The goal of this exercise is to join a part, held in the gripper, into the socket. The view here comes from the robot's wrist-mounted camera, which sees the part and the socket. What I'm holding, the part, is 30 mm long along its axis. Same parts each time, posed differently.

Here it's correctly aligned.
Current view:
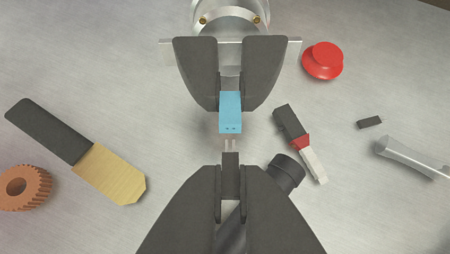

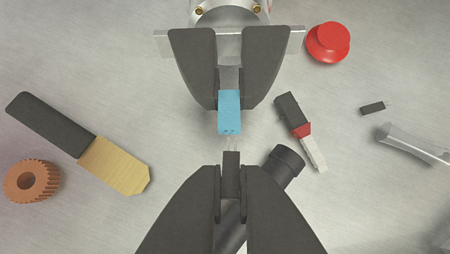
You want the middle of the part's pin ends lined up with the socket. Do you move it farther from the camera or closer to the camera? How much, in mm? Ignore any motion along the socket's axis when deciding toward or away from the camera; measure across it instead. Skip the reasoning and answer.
Farther, 3.2 mm

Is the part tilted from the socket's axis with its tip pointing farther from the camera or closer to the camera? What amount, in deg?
0°

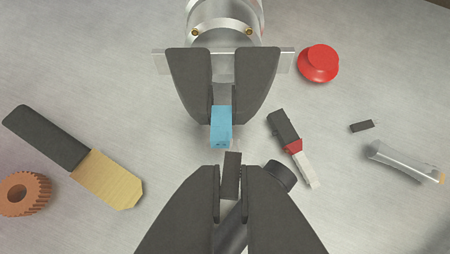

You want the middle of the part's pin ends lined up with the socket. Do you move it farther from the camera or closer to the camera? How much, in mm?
Farther, 8.6 mm

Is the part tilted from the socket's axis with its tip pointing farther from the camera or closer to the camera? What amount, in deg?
0°

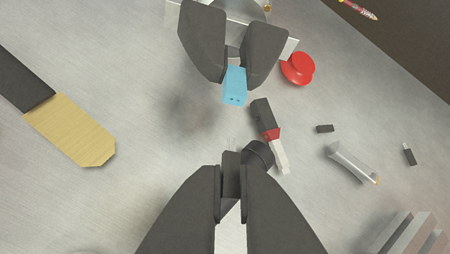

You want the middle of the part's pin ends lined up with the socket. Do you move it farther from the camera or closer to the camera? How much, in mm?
Closer, 4.6 mm

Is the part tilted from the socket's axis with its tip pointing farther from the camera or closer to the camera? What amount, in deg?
Closer, 6°
